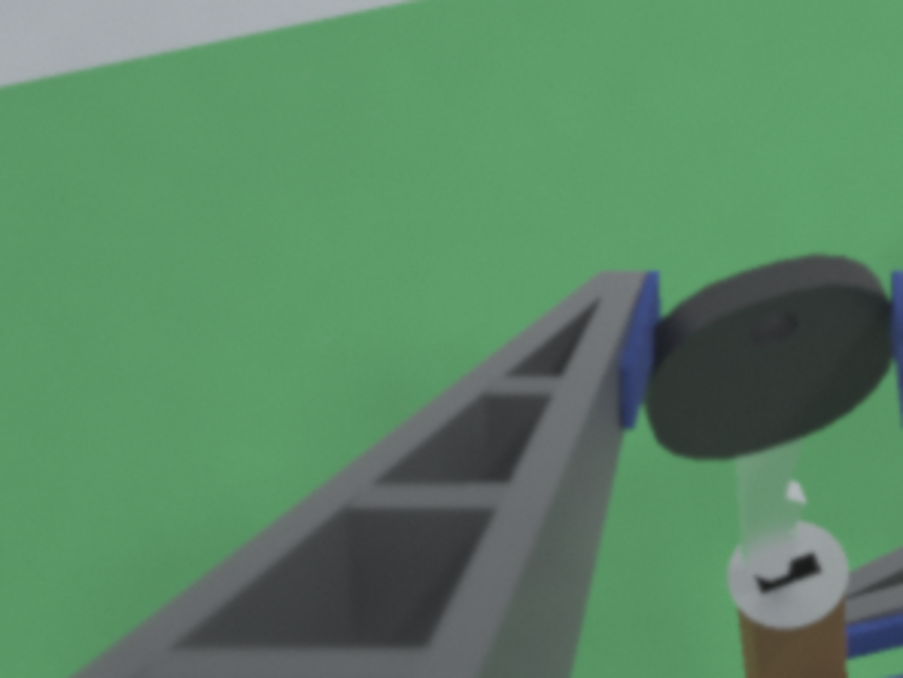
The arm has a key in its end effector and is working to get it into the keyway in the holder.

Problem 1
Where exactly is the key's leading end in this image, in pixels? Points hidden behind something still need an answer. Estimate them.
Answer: (774, 567)
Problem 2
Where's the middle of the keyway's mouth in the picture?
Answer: (788, 572)
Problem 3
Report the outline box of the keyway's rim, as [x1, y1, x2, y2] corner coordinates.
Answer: [753, 551, 823, 595]
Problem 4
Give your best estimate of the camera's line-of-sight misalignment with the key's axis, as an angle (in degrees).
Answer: 28
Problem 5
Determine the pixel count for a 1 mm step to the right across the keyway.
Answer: 9.9
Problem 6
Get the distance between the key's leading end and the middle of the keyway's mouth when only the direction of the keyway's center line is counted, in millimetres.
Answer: 1.8
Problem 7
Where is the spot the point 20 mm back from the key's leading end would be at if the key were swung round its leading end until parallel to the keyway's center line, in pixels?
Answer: (764, 442)
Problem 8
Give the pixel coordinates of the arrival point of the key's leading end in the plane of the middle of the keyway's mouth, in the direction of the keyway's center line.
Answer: (775, 577)
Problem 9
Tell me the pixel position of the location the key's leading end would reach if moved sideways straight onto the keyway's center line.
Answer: (787, 562)
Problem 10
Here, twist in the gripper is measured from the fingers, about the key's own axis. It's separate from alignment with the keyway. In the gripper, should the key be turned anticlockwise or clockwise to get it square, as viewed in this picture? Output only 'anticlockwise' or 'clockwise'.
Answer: clockwise
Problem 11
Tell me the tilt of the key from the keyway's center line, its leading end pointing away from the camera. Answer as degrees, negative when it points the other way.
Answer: 6
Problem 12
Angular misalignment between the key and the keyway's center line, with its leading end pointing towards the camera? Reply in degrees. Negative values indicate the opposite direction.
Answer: -6
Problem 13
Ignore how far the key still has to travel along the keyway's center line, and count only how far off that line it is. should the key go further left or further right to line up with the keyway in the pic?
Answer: further right
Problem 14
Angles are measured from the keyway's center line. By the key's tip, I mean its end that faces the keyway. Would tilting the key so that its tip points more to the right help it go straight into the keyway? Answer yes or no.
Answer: yes
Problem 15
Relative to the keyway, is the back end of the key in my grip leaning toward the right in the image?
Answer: Yes
